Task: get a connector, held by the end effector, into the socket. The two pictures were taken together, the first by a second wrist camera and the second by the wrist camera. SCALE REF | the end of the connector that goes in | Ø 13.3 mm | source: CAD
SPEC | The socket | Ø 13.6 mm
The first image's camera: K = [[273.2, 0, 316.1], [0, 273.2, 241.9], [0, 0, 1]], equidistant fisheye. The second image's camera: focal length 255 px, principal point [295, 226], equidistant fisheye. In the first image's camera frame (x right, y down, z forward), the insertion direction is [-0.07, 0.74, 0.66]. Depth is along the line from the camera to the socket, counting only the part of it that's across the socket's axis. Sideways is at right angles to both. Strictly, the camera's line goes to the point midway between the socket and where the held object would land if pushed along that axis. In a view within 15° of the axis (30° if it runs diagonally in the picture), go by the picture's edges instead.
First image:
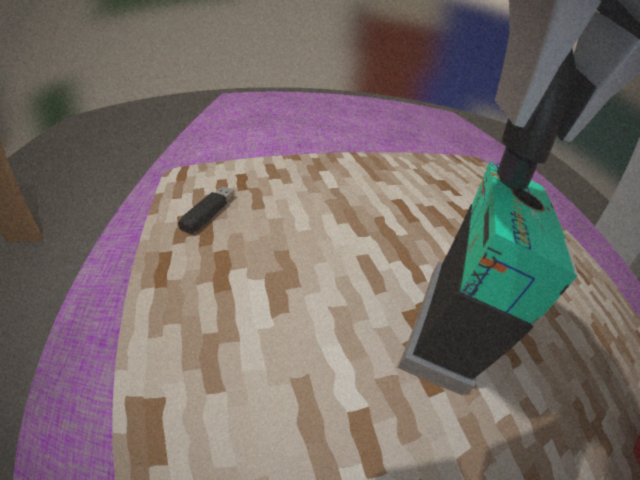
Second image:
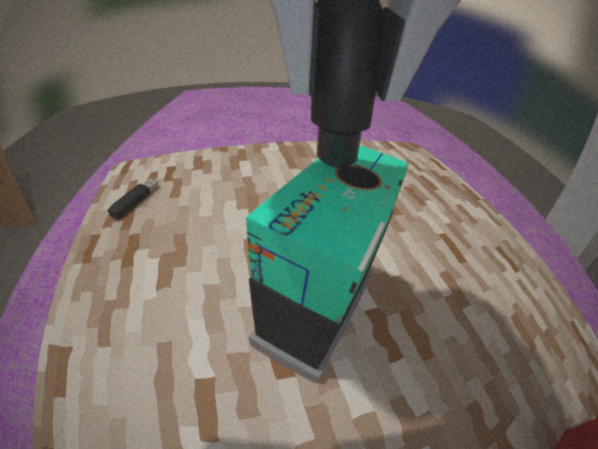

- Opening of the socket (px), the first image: [528, 199]
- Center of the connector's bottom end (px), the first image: [510, 183]
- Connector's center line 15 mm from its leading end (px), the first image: [525, 147]
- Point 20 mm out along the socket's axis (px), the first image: [550, 151]
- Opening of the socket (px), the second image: [358, 176]
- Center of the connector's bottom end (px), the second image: [336, 160]
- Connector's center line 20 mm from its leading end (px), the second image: [342, 101]
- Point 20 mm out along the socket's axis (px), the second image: [372, 116]
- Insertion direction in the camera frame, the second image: [-0.07, 0.74, 0.66]
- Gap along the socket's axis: 2 mm
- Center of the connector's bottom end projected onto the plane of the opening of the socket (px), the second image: [335, 166]
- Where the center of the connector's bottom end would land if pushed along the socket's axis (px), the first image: [508, 187]

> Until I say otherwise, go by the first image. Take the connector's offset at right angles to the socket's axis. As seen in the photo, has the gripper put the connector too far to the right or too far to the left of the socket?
It has put it too far to the left.

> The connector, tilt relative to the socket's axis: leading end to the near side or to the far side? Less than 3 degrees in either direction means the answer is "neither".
Far side

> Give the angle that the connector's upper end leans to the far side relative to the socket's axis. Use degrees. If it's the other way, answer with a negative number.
-5

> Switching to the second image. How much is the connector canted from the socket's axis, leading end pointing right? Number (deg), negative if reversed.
+3

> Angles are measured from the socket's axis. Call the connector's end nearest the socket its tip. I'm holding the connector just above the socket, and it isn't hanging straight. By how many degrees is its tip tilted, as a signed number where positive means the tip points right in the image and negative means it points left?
3°
